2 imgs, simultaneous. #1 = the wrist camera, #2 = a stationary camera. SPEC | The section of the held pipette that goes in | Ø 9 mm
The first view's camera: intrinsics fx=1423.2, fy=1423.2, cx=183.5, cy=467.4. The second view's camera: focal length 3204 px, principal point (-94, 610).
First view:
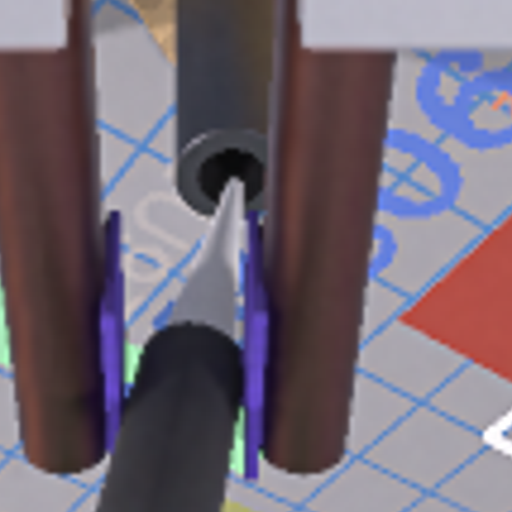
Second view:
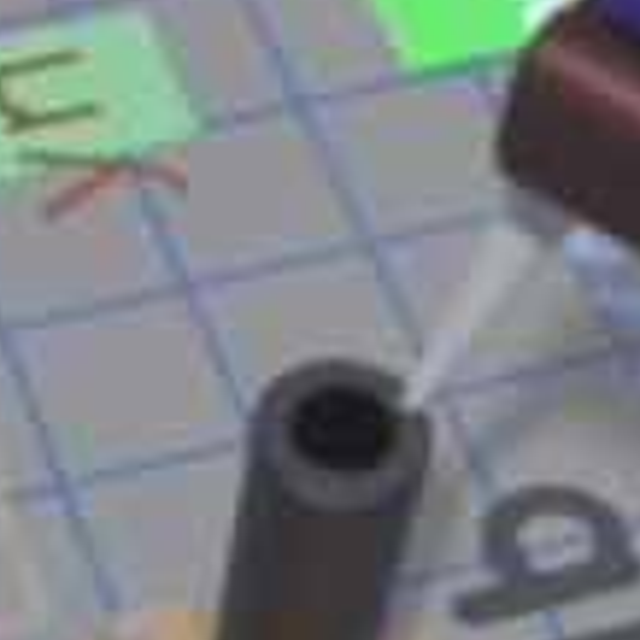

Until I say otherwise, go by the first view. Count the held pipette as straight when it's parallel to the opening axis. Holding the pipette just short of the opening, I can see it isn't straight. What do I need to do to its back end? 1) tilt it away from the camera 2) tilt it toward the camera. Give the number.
1
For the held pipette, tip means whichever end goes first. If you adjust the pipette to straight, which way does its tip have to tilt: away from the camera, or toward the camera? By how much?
Toward the camera, 12 degrees
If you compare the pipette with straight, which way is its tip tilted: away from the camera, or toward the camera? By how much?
Away from the camera, 12 degrees
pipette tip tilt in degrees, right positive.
7
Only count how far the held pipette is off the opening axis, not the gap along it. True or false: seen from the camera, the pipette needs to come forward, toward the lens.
False
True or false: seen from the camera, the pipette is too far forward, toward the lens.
True
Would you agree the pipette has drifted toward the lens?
Yes
